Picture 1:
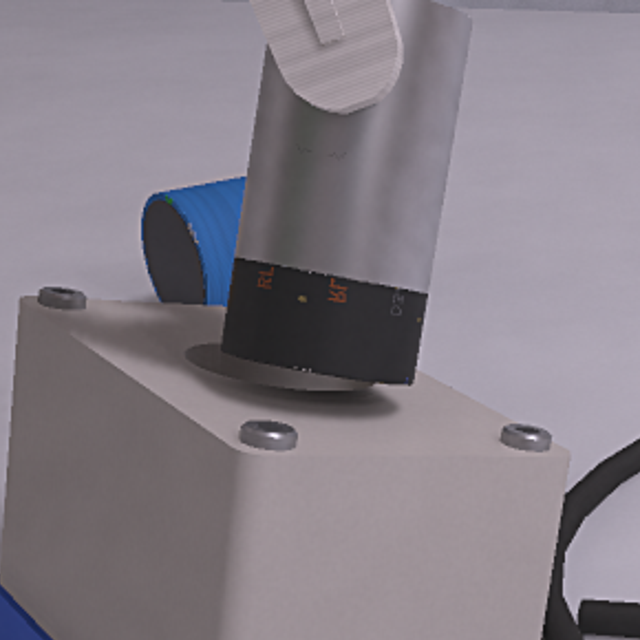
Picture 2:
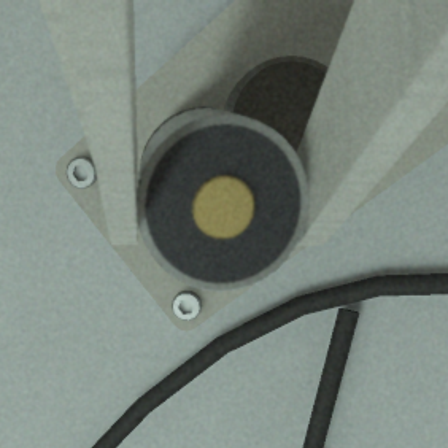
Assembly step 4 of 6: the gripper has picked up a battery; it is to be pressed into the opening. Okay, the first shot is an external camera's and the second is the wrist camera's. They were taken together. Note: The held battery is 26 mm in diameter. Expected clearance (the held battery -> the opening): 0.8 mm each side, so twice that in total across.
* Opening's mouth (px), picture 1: (282,366)
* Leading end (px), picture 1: (317,369)
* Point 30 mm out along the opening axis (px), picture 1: (306,158)
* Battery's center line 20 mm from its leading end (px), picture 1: (340,223)
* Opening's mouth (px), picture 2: (286,128)
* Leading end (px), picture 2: (201,172)
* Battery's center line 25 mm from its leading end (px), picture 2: (210,187)
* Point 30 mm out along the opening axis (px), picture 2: (285,136)
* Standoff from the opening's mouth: 4.3 mm
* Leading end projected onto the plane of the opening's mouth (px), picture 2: (203,170)
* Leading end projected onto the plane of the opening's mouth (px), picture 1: (313,400)
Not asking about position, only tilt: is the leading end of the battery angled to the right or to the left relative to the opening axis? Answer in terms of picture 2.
Left
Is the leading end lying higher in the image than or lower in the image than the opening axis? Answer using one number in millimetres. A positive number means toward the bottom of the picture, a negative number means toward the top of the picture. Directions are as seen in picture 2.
8.8
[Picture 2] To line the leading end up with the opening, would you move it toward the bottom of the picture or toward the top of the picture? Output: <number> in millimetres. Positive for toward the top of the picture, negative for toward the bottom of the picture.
8.8
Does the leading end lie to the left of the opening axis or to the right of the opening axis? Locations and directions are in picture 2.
Left
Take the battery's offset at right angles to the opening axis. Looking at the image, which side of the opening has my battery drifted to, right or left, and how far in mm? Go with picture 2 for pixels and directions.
Left, 17.2 mm
